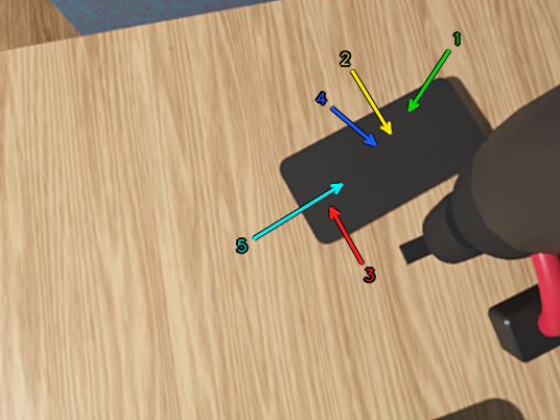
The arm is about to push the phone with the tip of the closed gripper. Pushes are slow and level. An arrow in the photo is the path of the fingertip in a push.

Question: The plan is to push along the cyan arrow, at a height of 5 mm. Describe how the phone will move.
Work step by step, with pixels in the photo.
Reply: The push goes from (254, 238) to (341, 185).
In the photo, it goes mostly right.
The center of mass is at (384, 158).
The push's line passes through the center of mass.
Pushing right, through the center of mass, slides it with almost no turn.
Answer: It slides along with almost no turn.
